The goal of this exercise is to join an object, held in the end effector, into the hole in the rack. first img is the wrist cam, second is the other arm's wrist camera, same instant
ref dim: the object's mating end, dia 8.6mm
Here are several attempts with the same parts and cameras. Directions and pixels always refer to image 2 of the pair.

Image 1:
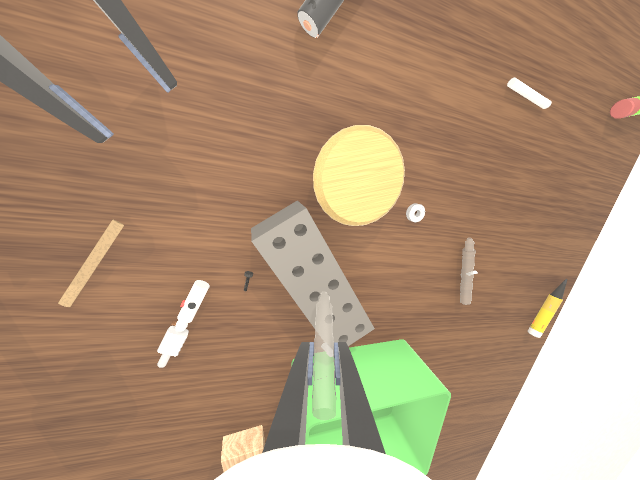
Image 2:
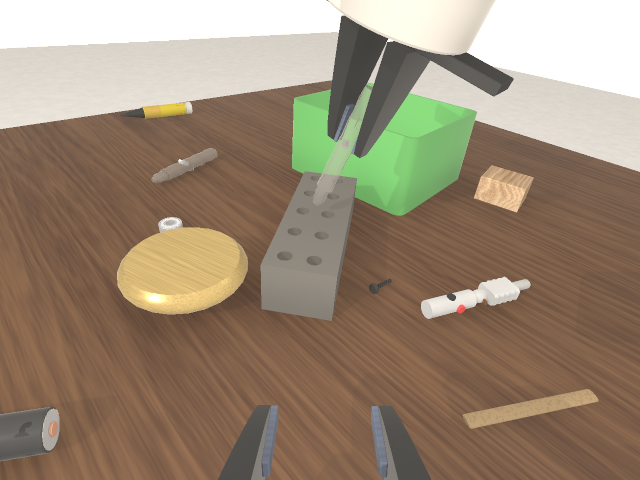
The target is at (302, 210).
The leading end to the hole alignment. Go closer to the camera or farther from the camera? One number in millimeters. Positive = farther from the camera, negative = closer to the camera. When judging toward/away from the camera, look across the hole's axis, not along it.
6.2

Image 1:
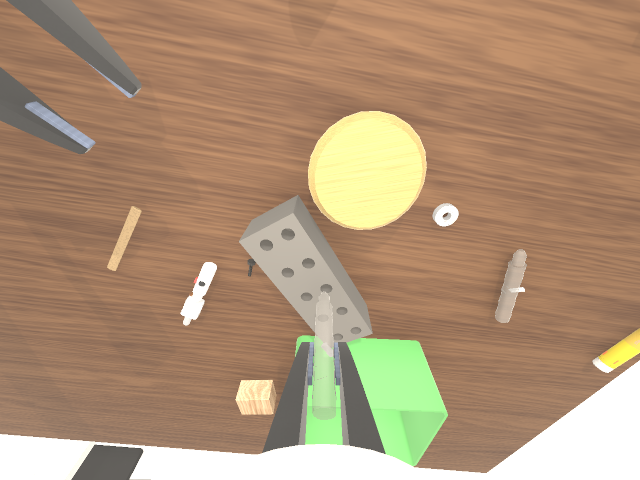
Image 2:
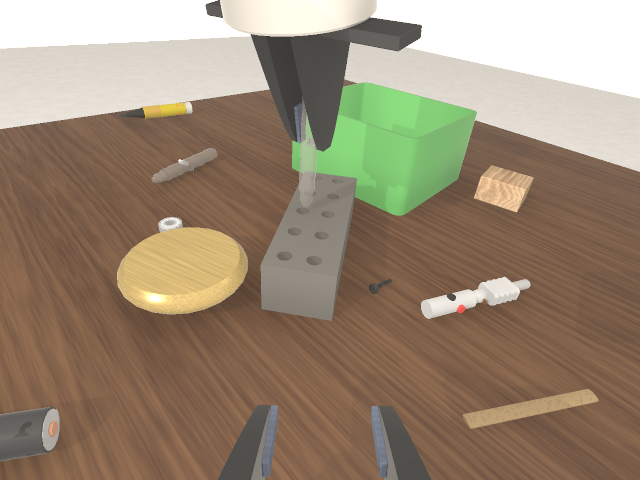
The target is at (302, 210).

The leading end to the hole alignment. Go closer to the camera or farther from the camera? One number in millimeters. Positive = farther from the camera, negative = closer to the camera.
0.3

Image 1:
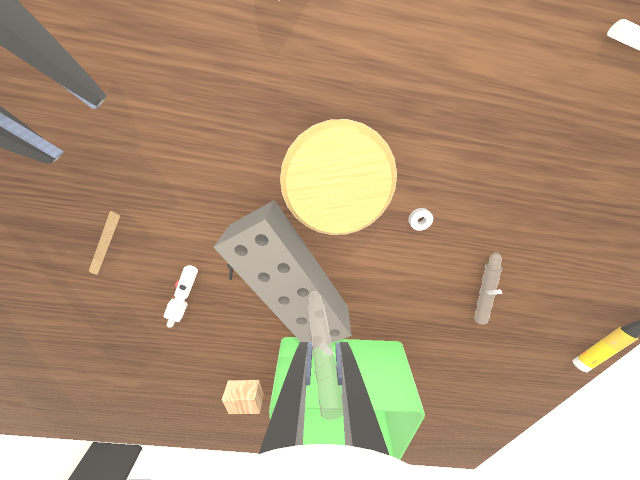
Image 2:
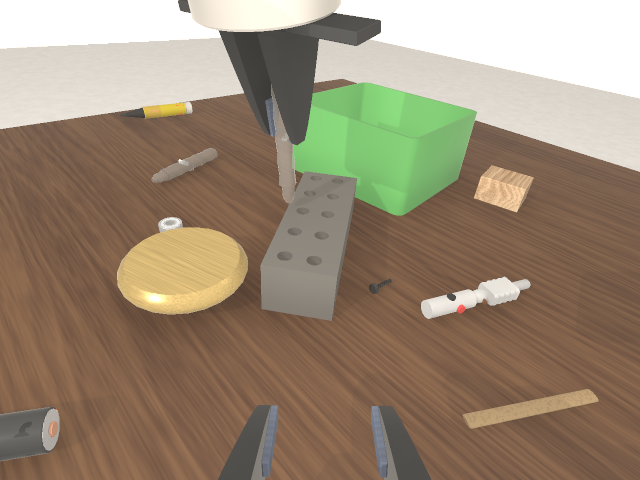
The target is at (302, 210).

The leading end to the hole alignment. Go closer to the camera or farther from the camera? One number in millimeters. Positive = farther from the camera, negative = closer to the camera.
-2.6

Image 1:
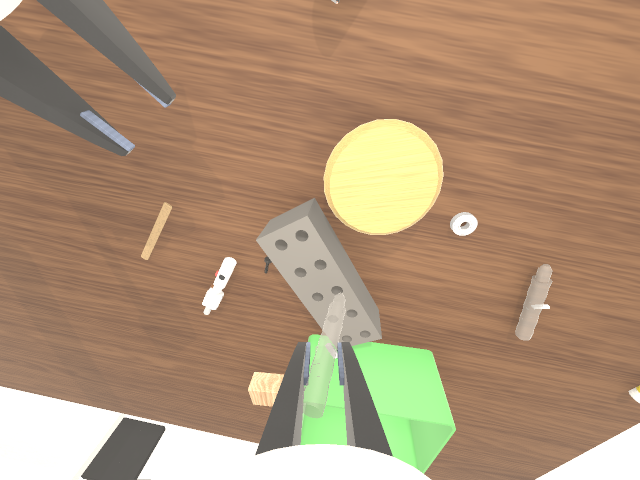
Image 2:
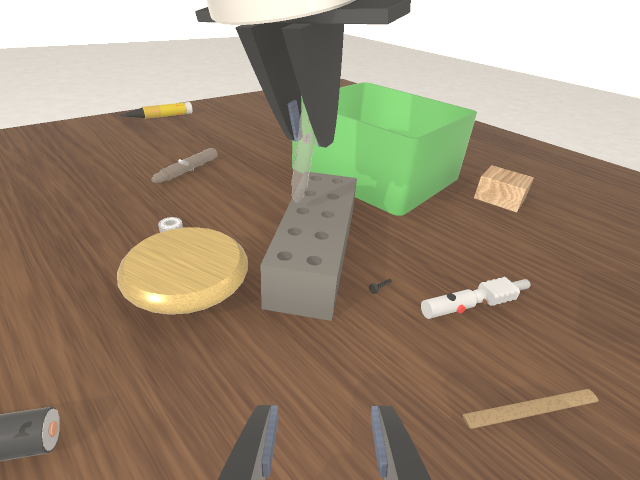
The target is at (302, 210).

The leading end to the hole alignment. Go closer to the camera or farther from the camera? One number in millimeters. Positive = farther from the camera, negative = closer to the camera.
0.2

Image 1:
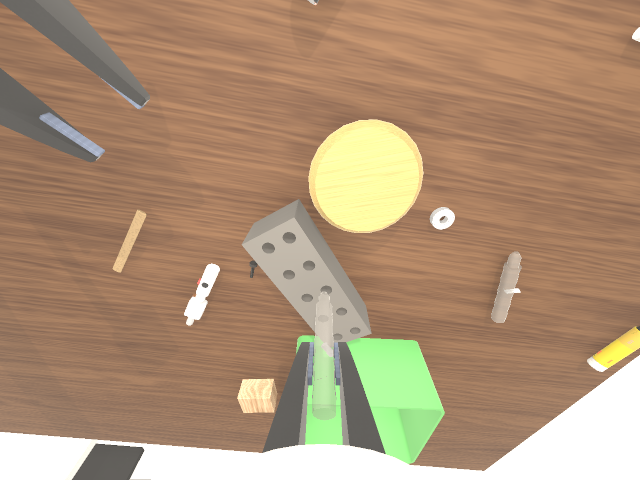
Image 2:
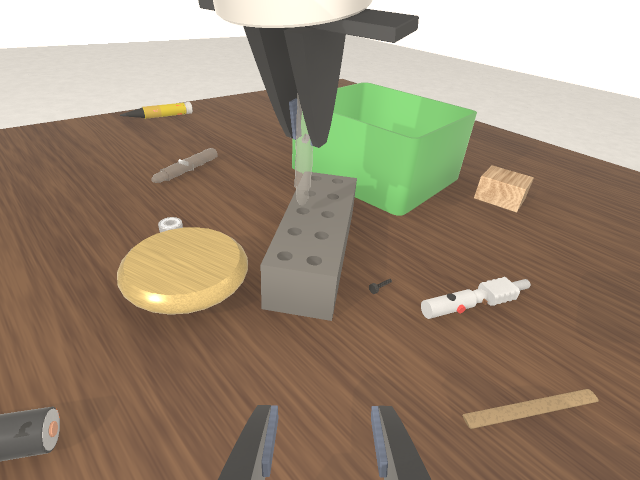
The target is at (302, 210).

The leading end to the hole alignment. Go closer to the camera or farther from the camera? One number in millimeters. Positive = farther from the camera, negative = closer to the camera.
4.1
